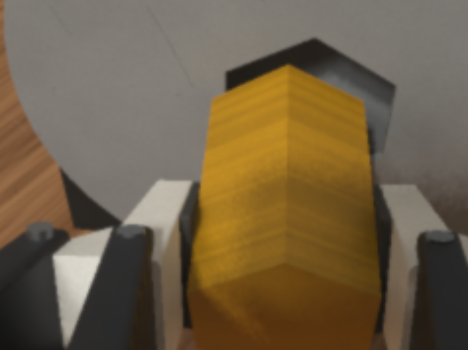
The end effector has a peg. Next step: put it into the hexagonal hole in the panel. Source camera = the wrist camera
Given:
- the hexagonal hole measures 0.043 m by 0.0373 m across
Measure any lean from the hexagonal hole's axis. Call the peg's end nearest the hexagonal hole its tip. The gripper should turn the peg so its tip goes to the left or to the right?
So the tip goes to the right.
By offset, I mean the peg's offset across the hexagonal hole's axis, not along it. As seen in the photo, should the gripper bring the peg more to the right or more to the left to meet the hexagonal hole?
It should bring it more to the right.
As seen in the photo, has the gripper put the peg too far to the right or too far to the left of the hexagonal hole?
It has put it too far to the left.
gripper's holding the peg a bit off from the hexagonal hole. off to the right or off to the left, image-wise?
to the left
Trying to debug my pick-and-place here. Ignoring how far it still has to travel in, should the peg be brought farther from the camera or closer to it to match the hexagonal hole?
Closer
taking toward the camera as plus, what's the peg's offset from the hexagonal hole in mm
-4.2 mm
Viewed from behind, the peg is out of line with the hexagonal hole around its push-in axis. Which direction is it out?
Counterclockwise
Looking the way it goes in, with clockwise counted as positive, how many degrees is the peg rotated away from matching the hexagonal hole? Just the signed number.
-3
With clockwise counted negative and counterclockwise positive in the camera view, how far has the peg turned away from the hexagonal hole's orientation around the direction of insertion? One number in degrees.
+3°
